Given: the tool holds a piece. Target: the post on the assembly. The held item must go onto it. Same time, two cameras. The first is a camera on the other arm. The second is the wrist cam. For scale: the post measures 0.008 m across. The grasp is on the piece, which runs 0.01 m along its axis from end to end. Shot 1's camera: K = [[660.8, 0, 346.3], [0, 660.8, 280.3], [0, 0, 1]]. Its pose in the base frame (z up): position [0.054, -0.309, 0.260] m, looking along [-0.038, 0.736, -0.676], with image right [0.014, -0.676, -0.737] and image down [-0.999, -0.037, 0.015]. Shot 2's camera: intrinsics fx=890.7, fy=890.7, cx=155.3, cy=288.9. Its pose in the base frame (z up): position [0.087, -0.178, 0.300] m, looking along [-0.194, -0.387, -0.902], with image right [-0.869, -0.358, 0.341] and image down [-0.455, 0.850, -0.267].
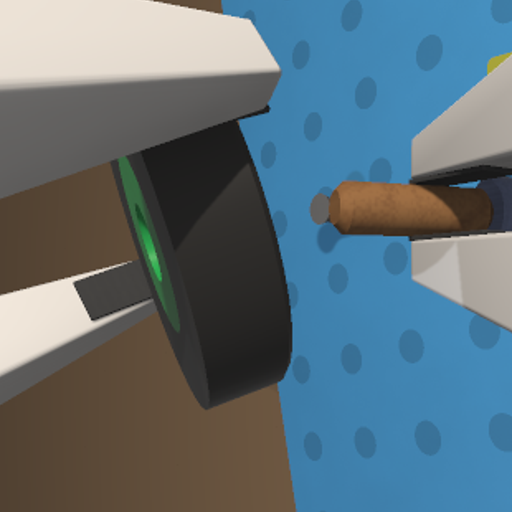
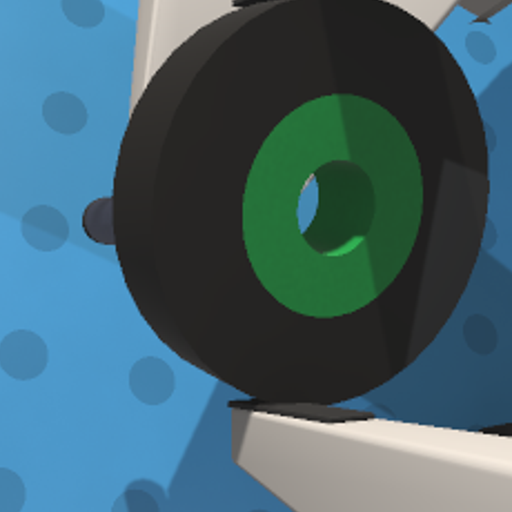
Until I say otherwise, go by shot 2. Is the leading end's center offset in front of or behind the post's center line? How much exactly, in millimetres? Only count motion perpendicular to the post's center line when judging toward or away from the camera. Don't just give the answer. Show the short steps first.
Shot 2: leading end at [282, 199], post at [213, 218]
Shot 1: leading end at [226, 220], post at [334, 207]
Let g be the gap along the axis, d the offset away from shot 2's camera, and s the offset downward in shot 2
s ≈ -2.0 mm
In shot 2 it looks 8.2 mm out along the axis: 0.24 g + 0.97 d + 0.03 s = 8.2
In shot 1 it looks 14.3 mm out along the axis: 0.94 g - 0.19 d + 0.27 s = 14.3
Solving: g = 16.7 mm, d = 4.4 mm
=> behind, 4.4 mm
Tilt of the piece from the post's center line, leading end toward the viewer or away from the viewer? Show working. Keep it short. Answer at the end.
Leading end at [282, 199]
10 mm back along its center line: [334, 207]
If it were straight, that would be at [312, 196]
The difference has a component of 23.7 px away from the viewer
At about 8.76 px/mm, that's 23.7 / 8.76 = 2.7 mm
Its back end leans asin(2.7 / 10) = 16° that way, so its leading end points toward the viewer
=> toward
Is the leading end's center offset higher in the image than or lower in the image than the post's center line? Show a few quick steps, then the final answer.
Leading end at [282, 199], post at [213, 218]
Gap along the axis ≈ 16.6 mm
Pushed straight on, it lands at [243, 202]
Its miss has a component of 14.8 px toward the top of the picture
Scale that way ≈ 7.33 px/mm
Offset = 14.8 / 7.33 = 2.0 mm
=> higher
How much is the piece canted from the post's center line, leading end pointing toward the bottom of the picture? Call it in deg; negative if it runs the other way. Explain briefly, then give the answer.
Leading end at [282, 199]
10 mm back along its center line: [334, 207]
If it were straight, that would be at [312, 196]
The difference has a component of 12.1 px toward the bottom of the picture
At about 9.25 px/mm, that's 12.1 / 9.25 = 1.3 mm
Its back end leans asin(1.3 / 10) = 7° that way, so its leading end points toward the top of the picture
=> -7
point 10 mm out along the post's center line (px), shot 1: [268, 204]
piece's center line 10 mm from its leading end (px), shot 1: [151, 241]
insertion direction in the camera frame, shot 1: [0.94, 0.00, 0.35]
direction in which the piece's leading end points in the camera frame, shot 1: [0.89, -0.30, 0.35]
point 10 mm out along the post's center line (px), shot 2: [233, 218]
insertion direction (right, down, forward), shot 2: [-0.18, -0.07, 0.98]
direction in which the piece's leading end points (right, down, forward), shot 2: [-0.45, -0.18, 0.88]
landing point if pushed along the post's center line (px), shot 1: [343, 224]
